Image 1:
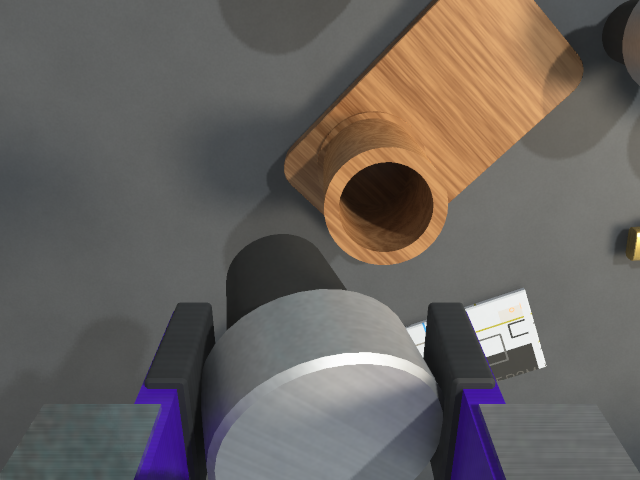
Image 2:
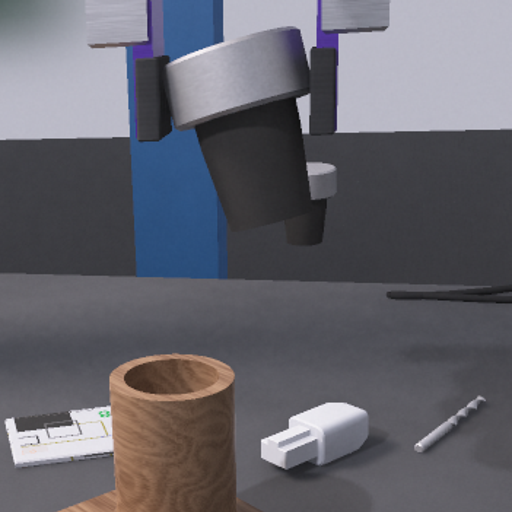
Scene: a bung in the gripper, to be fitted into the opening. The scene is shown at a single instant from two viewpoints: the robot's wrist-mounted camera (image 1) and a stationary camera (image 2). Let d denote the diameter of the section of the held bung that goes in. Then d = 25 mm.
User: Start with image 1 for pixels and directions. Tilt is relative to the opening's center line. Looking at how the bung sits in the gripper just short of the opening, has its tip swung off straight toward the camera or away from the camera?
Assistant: Its tip has swung 10.9° toward the camera.
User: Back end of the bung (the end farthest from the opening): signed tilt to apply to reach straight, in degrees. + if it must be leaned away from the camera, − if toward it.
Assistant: -10.9°
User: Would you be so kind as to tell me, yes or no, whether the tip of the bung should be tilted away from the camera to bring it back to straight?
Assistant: Yes
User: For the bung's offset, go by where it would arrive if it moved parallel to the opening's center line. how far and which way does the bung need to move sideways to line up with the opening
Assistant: 26.7 mm right
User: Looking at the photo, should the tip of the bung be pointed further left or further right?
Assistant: It should be pointed further right.
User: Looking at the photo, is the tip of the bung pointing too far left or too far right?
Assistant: It's pointing too far left.
